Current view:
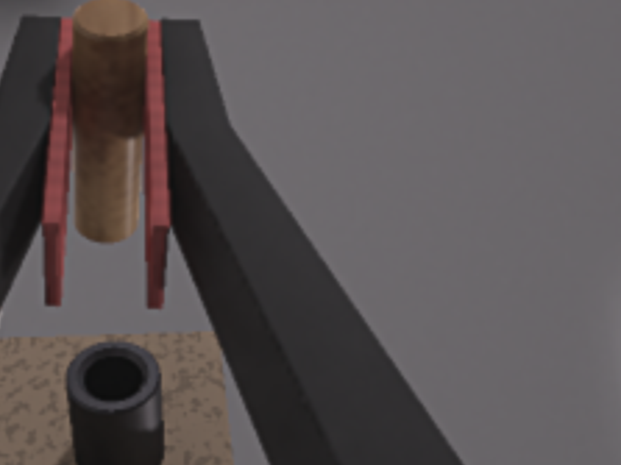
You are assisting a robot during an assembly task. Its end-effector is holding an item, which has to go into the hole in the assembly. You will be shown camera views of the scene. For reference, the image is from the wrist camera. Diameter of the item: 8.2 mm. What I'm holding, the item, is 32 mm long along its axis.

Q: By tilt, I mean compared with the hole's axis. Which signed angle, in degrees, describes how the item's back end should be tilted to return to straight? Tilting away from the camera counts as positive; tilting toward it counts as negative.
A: +9°
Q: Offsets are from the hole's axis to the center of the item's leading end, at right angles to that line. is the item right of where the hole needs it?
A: yes
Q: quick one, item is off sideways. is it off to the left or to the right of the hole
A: to the right
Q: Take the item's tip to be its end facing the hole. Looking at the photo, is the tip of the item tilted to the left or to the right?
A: To the left.
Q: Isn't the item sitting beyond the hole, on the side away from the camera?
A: No
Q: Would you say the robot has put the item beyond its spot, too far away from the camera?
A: No
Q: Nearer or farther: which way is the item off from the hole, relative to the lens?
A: Nearer
